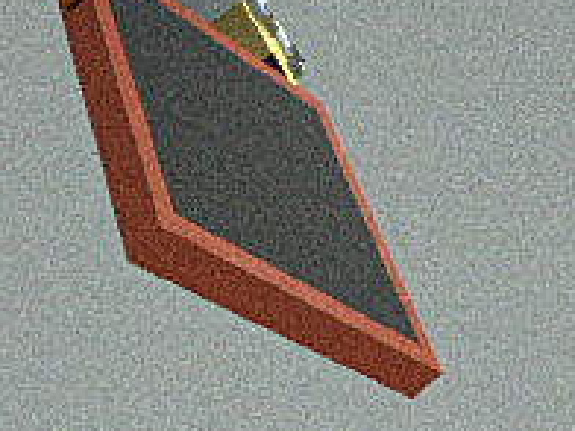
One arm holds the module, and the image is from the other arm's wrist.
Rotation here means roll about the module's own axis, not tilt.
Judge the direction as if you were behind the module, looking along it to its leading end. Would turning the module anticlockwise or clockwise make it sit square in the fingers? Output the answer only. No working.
Anticlockwise
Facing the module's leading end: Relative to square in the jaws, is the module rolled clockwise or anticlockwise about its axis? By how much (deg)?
16.4° anticlockwise
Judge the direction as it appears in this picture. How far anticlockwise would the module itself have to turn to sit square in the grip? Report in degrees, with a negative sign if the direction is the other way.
-16.4
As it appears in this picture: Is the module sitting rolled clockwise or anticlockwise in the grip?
Anticlockwise
